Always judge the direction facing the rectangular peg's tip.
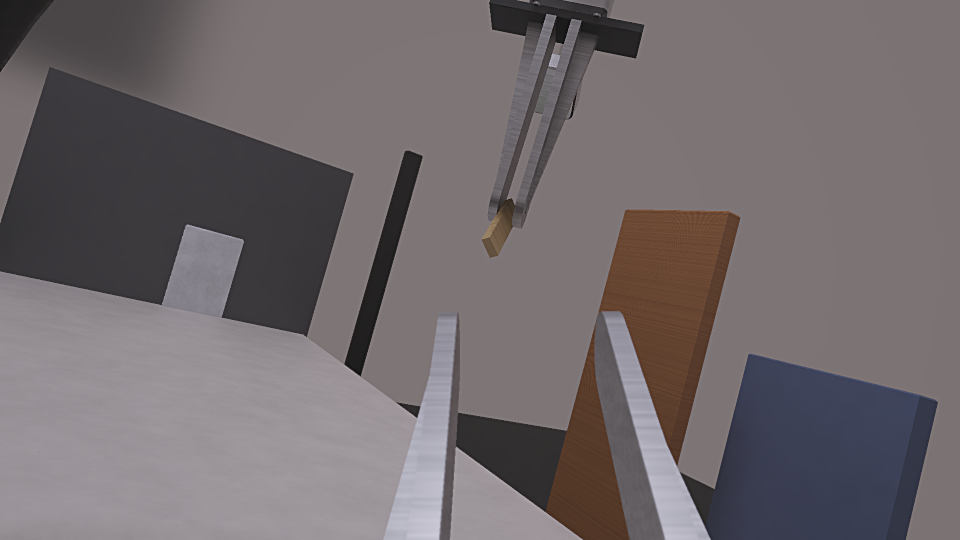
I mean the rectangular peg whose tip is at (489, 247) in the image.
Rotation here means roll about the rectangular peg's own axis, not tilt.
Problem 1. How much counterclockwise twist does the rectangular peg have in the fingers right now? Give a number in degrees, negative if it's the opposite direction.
32
